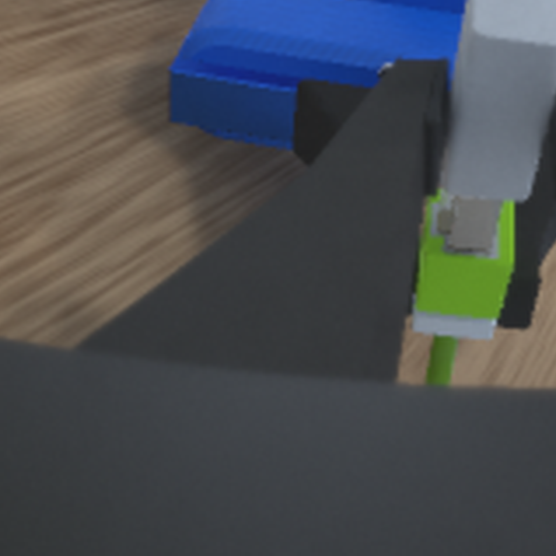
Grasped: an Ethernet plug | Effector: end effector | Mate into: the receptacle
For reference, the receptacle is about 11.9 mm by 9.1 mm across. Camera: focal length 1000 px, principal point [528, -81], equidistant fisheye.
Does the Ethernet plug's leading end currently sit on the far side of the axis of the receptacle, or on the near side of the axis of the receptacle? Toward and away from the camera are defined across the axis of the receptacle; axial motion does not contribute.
Near side
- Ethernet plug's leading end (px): [471, 223]
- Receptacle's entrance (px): [471, 223]
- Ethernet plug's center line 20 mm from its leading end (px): [490, 136]
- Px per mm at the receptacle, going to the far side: 4.4
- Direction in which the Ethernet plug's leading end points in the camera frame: [-0.18, 0.84, 0.51]
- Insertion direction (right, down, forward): [-0.18, 0.84, 0.51]
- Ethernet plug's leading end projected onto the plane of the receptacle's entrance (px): [469, 231]
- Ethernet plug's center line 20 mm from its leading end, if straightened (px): [490, 136]
